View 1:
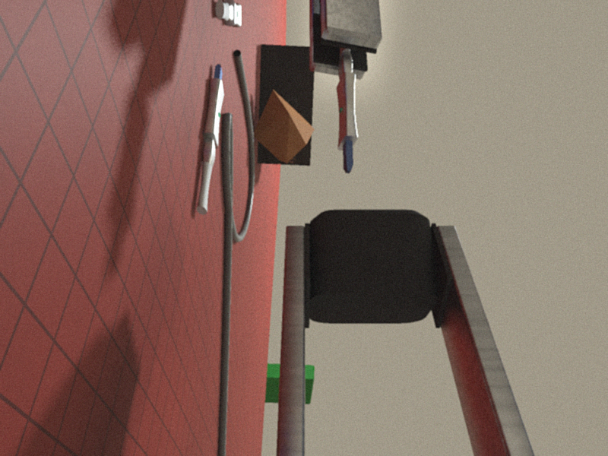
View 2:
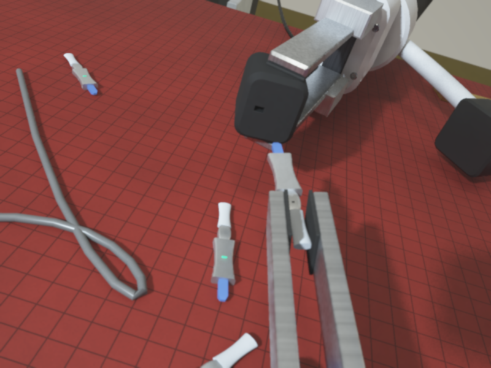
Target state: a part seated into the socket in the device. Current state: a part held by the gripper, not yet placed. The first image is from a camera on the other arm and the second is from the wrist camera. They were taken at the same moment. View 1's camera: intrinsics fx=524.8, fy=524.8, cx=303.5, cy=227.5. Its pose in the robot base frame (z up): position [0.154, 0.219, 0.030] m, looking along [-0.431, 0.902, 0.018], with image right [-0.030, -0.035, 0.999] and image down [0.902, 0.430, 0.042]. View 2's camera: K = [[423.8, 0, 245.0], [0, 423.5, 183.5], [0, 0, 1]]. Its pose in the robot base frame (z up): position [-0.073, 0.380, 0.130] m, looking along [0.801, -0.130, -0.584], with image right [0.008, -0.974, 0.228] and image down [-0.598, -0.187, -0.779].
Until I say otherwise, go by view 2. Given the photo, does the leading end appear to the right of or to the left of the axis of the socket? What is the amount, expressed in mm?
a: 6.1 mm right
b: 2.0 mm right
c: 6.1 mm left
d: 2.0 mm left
a
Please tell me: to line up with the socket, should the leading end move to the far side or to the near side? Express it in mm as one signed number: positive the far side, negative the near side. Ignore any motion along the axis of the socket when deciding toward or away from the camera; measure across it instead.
-7.0
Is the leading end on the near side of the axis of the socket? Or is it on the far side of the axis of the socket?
far side
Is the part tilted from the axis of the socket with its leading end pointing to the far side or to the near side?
near side
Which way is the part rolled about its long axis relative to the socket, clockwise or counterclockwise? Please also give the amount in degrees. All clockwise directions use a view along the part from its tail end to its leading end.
Hard to tell from this view: somewhere between 2° clockwise and 26° counterclockwise. A closer look or another angle would help.
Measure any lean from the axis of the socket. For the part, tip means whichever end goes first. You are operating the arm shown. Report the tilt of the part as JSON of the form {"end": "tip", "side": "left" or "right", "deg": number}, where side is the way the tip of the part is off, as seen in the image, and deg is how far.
{"end": "tip", "side": "left", "deg": 6}
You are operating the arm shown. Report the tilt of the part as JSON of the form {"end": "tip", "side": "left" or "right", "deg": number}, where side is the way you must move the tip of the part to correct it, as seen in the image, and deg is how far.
{"end": "tip", "side": "right", "deg": 6}
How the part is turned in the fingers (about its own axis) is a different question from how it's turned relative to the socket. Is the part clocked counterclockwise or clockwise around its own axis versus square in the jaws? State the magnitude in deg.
Unclear from this view: probably between 23° clockwise and 4° counterclockwise. I'd look again from closer, or from another side.
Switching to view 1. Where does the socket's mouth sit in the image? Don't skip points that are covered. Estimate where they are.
x=364, y=235
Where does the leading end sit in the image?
x=348, y=172
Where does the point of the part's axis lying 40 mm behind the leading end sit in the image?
x=344, y=55
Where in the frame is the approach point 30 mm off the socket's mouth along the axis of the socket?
x=359, y=148
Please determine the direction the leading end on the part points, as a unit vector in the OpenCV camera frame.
[0.00, 0.95, -0.32]
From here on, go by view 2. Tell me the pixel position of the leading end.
x=275, y=143
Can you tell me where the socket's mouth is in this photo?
x=259, y=109
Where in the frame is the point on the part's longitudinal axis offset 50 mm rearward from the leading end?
x=300, y=234
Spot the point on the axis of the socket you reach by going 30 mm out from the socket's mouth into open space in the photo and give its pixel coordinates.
x=260, y=148
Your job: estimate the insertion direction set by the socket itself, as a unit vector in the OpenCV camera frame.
[0.01, -0.62, 0.78]
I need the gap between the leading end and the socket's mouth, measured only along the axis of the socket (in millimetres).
16.5 mm
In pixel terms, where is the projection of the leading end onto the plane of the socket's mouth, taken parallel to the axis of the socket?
x=274, y=123
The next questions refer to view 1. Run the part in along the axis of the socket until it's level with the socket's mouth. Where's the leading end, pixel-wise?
x=350, y=223
